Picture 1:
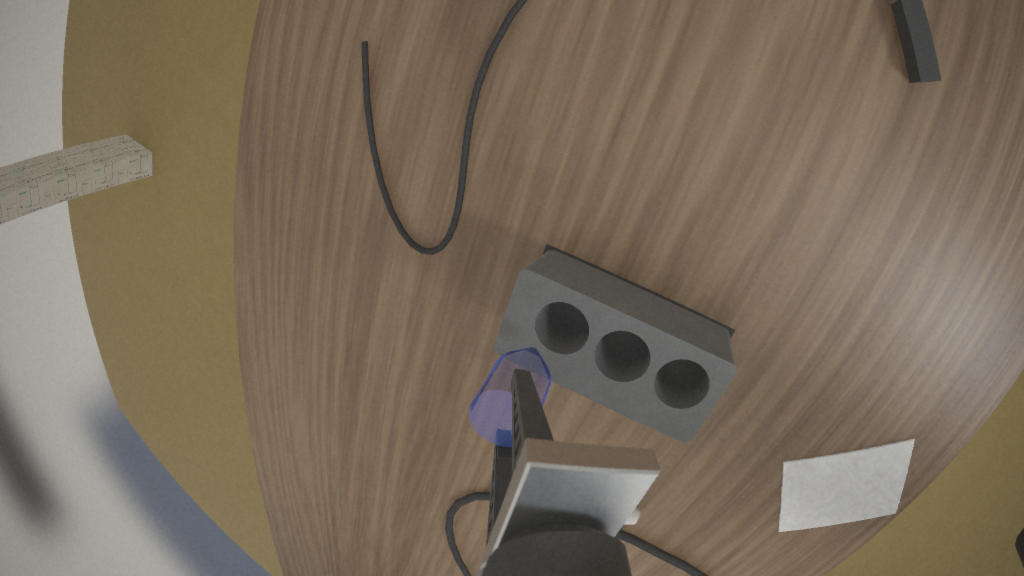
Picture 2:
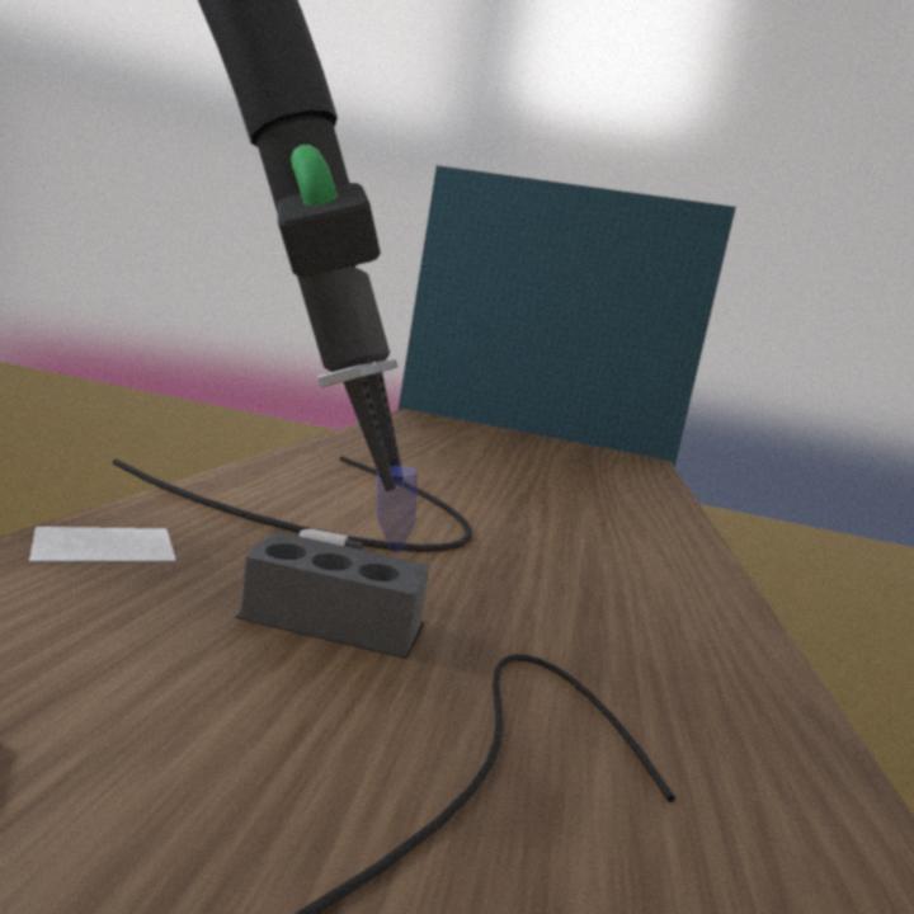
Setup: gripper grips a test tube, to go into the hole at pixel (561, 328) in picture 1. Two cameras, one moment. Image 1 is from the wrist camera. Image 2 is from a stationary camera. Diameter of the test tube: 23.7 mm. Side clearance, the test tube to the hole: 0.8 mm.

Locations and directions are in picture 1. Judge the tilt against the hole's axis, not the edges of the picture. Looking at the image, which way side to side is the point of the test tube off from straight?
Left
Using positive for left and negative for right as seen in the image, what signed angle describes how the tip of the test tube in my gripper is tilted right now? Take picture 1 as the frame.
7.6°
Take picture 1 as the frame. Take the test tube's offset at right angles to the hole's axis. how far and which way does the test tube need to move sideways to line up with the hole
9.9 mm right
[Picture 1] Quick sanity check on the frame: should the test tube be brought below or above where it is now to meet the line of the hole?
Above
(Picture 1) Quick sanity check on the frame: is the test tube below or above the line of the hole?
Below
